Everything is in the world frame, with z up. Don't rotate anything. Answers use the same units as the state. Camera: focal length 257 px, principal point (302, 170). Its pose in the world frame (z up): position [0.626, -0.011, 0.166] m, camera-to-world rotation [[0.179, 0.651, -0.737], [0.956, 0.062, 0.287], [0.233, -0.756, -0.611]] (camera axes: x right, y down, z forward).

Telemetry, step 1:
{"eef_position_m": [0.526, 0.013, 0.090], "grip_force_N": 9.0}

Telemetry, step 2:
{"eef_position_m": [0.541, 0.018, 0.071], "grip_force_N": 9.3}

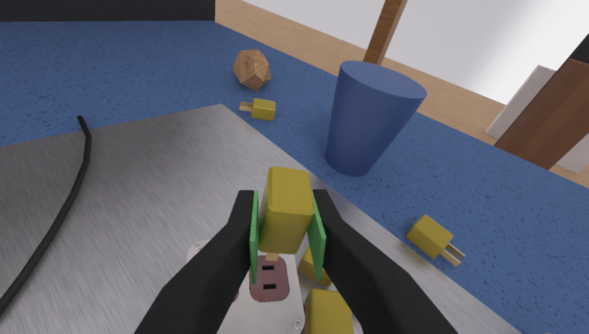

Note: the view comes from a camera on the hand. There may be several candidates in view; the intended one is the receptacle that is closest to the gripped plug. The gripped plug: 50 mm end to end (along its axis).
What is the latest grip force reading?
9.3 N
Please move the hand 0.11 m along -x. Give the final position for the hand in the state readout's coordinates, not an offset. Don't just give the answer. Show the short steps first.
Now at [0.541, 0.018, 0.071]
Move by [-0.110, 0.000, 0.000]
x: 0.541 - 0.110 = 0.431
y: 0.018 + 0.000 = 0.018
z: 0.071 + 0.000 = 0.071
So: [0.431, 0.018, 0.071]
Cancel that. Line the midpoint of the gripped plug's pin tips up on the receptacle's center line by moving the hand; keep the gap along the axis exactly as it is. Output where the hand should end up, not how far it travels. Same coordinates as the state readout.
[0.541, 0.022, 0.071]
